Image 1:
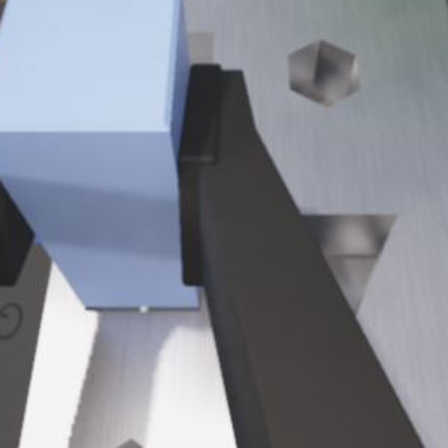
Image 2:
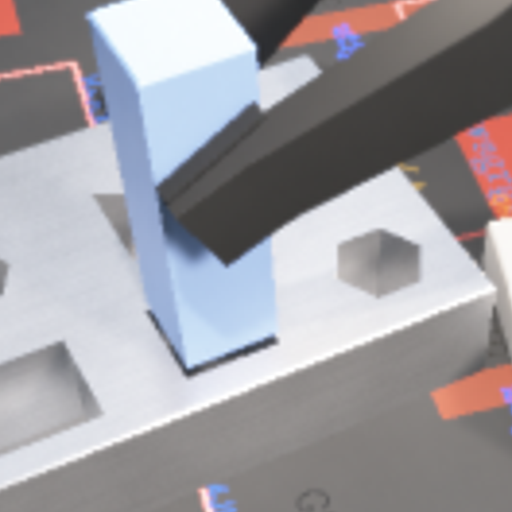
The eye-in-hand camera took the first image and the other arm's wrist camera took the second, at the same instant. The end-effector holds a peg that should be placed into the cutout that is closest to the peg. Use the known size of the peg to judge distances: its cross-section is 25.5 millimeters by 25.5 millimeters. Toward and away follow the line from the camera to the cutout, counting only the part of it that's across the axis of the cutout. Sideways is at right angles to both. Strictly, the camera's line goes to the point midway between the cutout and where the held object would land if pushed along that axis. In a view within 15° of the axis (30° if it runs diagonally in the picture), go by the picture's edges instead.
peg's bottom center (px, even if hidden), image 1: (146, 248)
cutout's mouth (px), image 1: (147, 250)
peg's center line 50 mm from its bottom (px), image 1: (116, 151)
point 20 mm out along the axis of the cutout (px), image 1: (138, 219)
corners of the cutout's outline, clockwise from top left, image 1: (100, 196), (205, 196), (201, 311), (84, 311)
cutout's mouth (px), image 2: (212, 327)
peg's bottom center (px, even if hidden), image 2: (212, 319)
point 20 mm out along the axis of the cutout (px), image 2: (204, 270)
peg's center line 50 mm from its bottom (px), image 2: (189, 161)
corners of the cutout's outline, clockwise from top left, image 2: (145, 311), (236, 277), (280, 342), (187, 379)
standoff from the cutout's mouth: 2.8 mm
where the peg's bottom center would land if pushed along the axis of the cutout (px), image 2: (213, 326)
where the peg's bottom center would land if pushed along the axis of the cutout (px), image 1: (147, 252)
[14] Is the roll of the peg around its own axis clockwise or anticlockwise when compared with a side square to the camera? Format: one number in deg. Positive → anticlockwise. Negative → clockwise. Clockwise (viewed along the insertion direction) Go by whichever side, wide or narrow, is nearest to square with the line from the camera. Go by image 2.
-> 19
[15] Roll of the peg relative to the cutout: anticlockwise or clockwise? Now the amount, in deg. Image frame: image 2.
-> 0°
